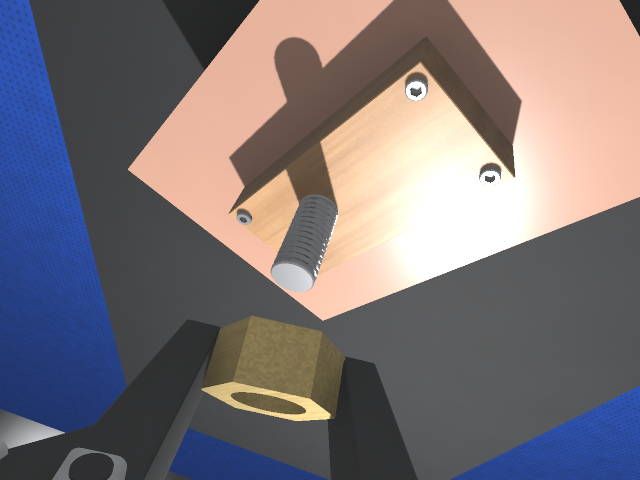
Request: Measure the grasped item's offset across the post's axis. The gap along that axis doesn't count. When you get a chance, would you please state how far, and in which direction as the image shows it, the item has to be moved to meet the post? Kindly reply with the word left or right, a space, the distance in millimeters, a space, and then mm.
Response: left 4 mm
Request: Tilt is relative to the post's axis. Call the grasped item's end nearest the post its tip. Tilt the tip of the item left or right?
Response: Right
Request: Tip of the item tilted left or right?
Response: Left
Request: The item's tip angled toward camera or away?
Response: toward
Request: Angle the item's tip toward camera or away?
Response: away
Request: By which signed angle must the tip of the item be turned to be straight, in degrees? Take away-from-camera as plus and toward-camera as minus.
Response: +10°
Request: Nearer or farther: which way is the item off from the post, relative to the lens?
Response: Nearer
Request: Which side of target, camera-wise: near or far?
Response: Near.
